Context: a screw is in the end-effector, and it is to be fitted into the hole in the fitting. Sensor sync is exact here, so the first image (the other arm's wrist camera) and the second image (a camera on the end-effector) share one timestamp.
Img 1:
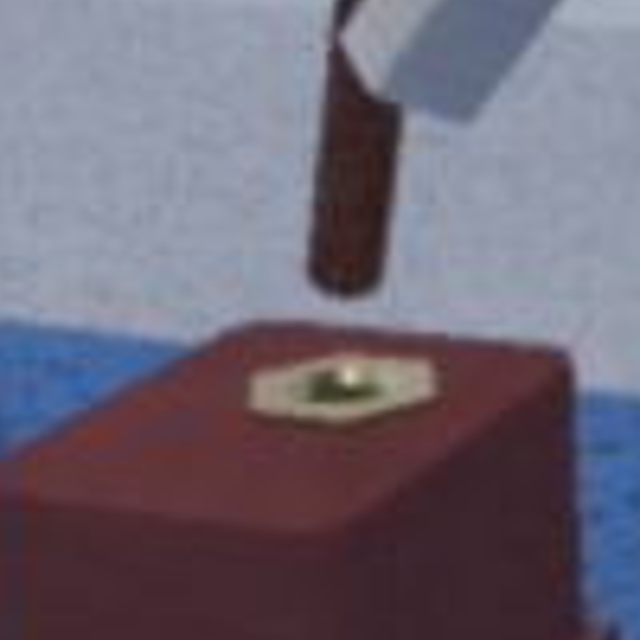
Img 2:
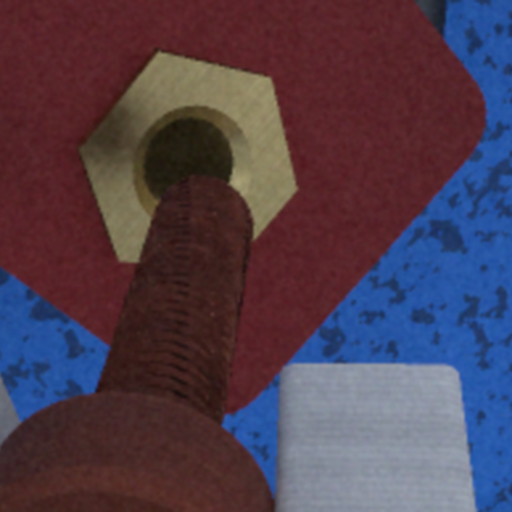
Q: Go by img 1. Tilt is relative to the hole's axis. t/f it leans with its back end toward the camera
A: true
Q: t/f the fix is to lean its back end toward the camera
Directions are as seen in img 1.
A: false
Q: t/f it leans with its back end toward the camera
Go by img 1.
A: true
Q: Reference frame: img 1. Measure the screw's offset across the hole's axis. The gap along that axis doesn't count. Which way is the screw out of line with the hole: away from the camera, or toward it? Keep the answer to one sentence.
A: It is out of line toward the camera.
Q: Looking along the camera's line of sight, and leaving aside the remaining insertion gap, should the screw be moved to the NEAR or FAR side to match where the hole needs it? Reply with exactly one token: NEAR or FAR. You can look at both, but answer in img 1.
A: FAR
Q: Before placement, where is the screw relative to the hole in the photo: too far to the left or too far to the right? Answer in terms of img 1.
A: It's too far to the right.
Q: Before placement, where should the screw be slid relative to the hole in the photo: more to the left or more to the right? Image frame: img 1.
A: It should be slid more to the left.
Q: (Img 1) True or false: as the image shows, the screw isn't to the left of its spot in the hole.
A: True
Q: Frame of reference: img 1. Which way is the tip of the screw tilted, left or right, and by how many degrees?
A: Left, 8 degrees
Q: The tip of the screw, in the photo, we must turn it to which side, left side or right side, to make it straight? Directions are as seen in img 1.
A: right
